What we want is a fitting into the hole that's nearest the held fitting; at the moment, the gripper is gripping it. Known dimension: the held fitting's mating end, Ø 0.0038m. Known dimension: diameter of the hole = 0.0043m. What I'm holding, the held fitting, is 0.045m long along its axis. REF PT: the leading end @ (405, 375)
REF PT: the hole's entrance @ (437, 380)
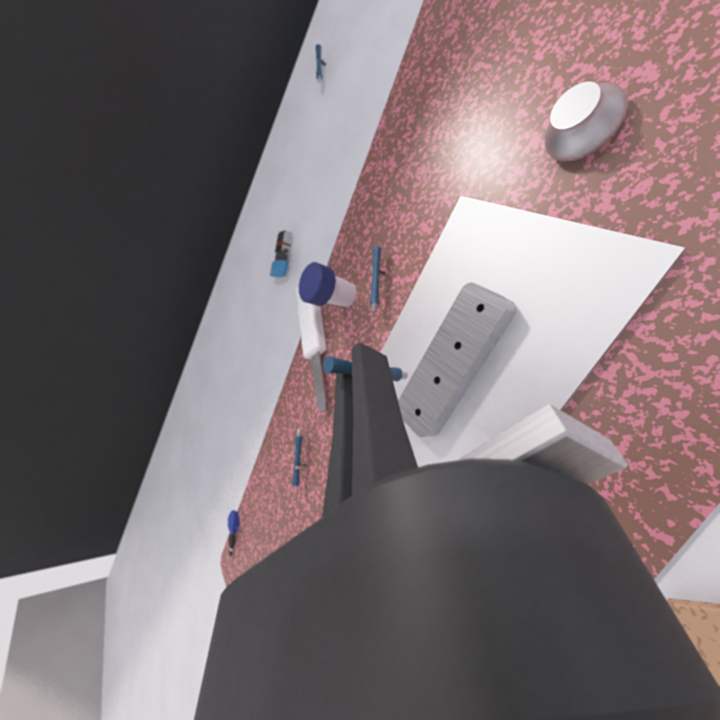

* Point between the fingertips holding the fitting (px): (361, 360)
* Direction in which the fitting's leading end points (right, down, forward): [0.74, 0.13, 0.66]
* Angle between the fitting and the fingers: 69 deg
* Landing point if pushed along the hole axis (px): (437, 380)
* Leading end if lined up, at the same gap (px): (405, 375)
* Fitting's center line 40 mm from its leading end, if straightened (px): (337, 366)
